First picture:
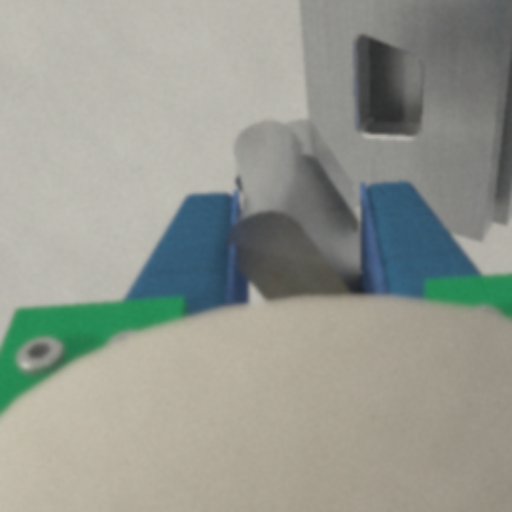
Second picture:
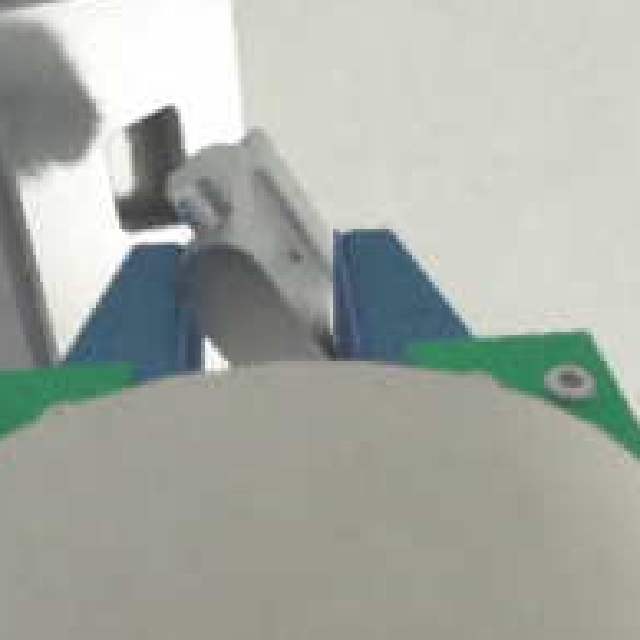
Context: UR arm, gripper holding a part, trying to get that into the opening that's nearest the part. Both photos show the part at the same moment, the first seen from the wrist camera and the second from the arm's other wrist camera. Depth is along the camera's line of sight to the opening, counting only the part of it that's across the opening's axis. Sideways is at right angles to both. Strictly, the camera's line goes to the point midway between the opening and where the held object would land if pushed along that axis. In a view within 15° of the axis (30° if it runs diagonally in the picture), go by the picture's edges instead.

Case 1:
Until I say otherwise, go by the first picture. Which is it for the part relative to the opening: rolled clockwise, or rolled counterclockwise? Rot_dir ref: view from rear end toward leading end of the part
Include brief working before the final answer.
Across its leading end, its midline runs from [269, 184] to [331, 151]
Matched to the opening, that would run from [264, 170] to [335, 166]
So it's rolled about 28° counterclockwise
Final answer: Counterclockwise
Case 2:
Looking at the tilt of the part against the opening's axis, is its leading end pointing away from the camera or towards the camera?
Away
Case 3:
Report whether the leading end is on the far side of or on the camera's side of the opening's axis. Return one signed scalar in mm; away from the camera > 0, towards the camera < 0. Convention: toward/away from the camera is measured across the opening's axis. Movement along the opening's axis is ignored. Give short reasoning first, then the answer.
The first picture: leading end at [300, 168], opening at [387, 93]
The second picture: leading end at [258, 199], opening at [151, 176]
Let g be the gap along the axis, d the offset away from the first picture's camera, and s the offset to the right in the first picture
s ≈ -2.4 mm
In the first picture it looks 18.9 mm out along the axis: 0.62 g + 0.79 d + 0.01 s = 18.9
In the second picture it looks -5.4 mm across the axis (down is positive): -0.99 d + 0.14 s = -5.4
Solving: g = 24.0 mm, d = 5.1 mm
Final answer: +5.1
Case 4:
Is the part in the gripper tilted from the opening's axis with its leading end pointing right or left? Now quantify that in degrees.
Left, 22 degrees
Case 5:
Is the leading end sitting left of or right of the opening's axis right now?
Left
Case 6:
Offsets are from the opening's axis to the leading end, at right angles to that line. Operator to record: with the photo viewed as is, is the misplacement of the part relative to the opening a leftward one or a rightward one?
Leftward
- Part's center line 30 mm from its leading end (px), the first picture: [307, 280]
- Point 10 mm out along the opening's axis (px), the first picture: [363, 119]
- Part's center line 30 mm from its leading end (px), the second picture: [266, 328]
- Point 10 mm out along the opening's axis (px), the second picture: [181, 195]
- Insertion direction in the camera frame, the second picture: [-0.61, -0.38, 0.70]
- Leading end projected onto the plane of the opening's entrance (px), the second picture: [176, 152]
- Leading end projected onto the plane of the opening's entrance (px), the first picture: [363, 100]
